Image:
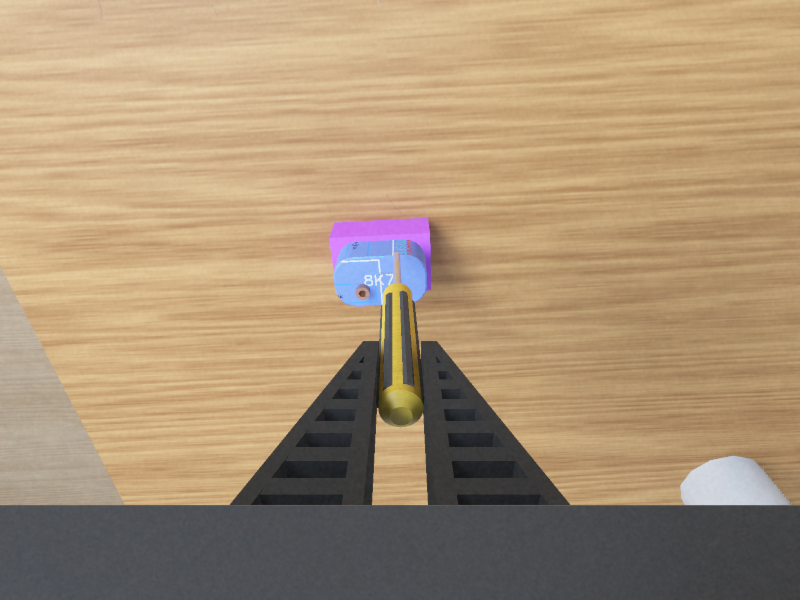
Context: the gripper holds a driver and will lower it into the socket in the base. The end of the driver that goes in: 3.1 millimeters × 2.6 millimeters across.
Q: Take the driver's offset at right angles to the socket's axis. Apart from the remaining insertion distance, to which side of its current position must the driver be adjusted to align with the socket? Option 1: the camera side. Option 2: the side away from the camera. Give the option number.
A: 2

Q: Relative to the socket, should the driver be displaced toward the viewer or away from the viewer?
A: Away from the viewer

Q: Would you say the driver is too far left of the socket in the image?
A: No

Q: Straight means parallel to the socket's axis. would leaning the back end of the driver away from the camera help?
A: yes
